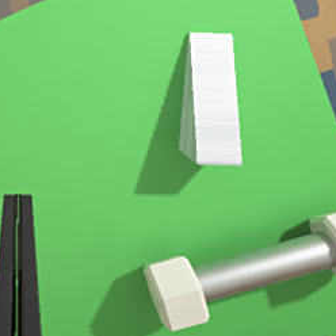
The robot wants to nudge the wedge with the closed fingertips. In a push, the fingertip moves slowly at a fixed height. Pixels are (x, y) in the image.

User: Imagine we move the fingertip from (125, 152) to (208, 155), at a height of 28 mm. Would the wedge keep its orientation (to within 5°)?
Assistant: No.
